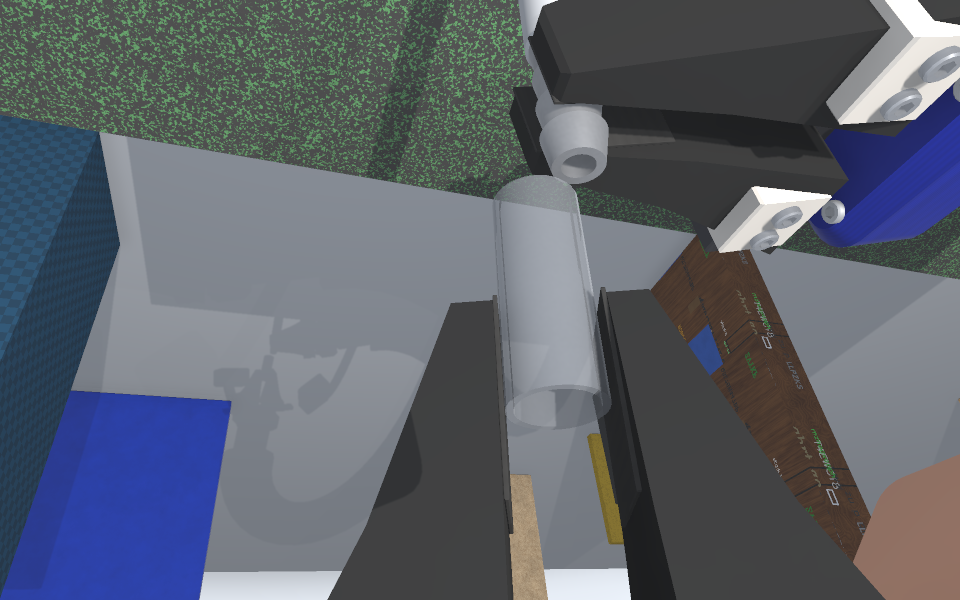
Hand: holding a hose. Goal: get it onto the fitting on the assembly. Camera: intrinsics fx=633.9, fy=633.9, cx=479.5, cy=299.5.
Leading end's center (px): (534, 204)
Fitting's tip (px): (578, 166)
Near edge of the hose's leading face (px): (528, 174)
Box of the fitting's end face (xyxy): [551, 147, 606, 184]
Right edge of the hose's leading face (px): (577, 197)
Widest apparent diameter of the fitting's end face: 56 px
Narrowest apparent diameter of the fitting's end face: 35 px
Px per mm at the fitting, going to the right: 6.3
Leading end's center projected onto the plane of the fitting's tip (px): (532, 187)
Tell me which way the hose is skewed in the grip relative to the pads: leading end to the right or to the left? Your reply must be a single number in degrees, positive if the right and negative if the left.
0.0
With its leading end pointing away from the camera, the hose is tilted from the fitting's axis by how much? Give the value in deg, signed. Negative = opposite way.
5.6
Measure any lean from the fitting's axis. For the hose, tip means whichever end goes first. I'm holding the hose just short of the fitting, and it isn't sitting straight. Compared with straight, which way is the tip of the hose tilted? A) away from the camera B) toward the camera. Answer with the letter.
A
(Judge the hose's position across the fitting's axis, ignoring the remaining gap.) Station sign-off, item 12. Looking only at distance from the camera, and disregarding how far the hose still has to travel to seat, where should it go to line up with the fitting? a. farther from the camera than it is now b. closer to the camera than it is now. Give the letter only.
b
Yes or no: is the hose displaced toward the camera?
No
